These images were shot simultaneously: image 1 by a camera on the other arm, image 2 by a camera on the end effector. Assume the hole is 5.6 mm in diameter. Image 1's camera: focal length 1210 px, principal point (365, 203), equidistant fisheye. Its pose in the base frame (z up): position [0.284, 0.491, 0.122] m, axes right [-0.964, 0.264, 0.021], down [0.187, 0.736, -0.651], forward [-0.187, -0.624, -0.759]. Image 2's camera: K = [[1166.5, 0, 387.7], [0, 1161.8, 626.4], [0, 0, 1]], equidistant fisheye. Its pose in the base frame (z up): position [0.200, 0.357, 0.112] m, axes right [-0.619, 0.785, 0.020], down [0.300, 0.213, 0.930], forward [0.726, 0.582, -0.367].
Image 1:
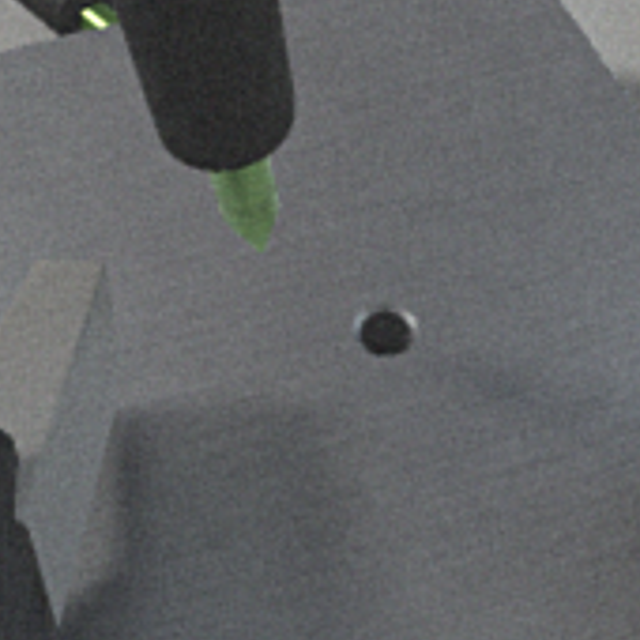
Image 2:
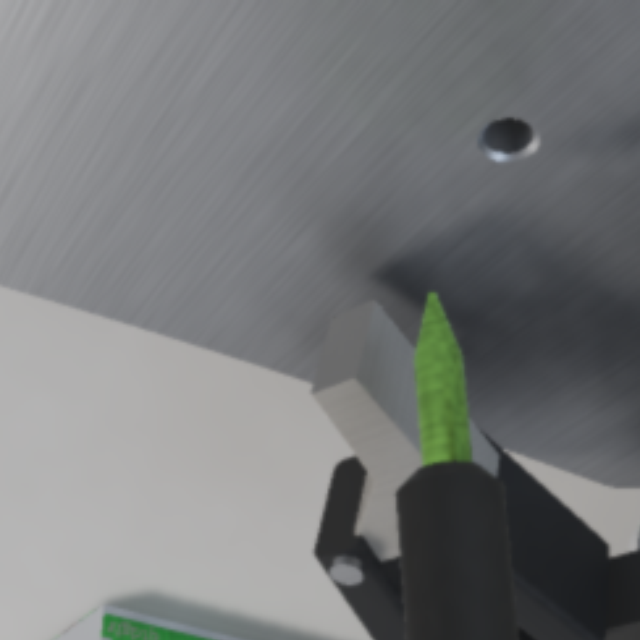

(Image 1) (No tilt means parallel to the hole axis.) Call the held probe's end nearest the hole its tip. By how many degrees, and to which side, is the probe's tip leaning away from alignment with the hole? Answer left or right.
4 degrees, right

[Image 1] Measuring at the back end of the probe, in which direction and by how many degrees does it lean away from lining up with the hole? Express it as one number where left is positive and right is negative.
+4°

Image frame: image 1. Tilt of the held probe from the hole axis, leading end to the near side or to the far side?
far side

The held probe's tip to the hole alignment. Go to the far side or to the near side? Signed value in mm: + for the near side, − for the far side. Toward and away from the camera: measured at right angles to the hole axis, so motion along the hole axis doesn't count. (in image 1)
-1.3

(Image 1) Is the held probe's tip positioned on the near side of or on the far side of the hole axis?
near side

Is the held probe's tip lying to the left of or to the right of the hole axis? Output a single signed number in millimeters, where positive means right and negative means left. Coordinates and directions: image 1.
-11.9

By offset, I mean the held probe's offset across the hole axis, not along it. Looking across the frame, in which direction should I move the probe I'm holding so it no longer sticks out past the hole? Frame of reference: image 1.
To the right.
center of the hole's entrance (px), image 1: (385, 330)
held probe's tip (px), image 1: (261, 249)
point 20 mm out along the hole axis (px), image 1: (393, 202)
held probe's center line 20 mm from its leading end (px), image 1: (229, 126)
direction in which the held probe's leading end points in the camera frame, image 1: [0.05, 0.50, 0.86]
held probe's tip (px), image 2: (432, 293)
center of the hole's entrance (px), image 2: (508, 139)
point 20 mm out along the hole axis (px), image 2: (524, 281)
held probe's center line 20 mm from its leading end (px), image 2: (448, 470)
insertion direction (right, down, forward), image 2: [-0.02, -0.93, 0.37]
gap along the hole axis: 15.1 mm
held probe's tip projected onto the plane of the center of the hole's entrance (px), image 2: (426, 191)
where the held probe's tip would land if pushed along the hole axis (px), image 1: (268, 341)
